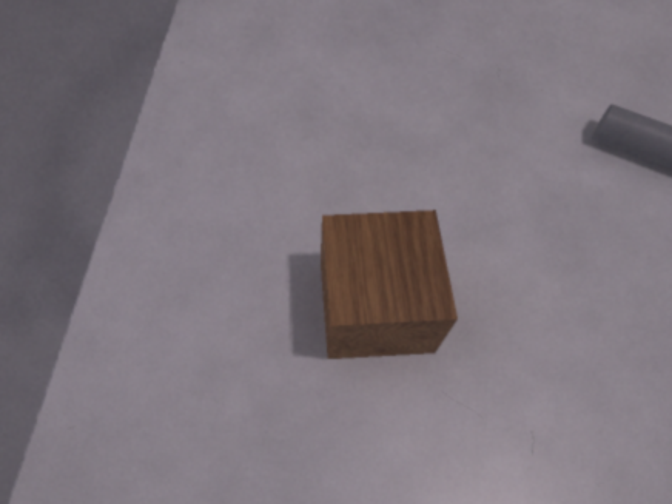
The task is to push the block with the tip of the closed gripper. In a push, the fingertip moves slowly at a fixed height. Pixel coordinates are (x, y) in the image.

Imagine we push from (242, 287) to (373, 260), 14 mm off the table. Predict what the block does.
It slides, and turns clockwise by about 65° (seen from above).
